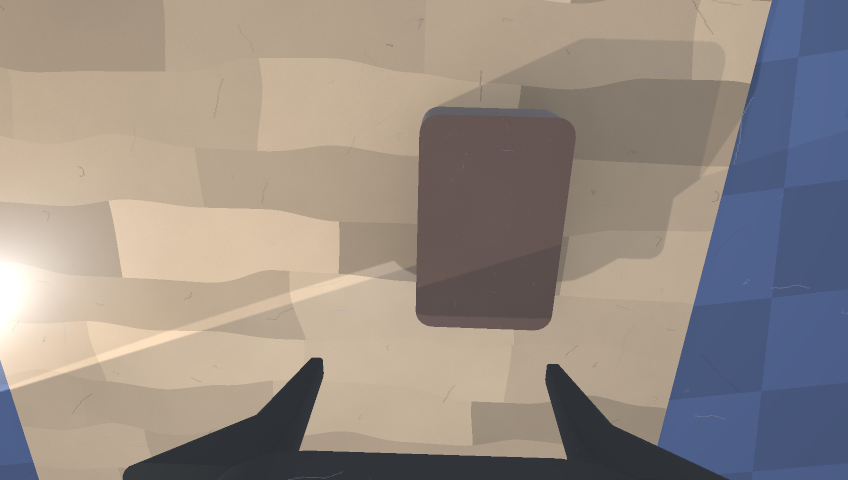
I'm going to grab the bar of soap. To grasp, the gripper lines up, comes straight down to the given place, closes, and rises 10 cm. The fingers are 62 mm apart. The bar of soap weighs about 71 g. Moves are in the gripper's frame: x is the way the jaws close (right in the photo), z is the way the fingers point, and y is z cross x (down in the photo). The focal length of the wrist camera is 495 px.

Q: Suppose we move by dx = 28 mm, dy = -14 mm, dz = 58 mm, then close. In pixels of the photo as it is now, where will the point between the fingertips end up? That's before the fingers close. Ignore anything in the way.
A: (510, 247)

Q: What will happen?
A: A finger hits the bar of soap on the way in.
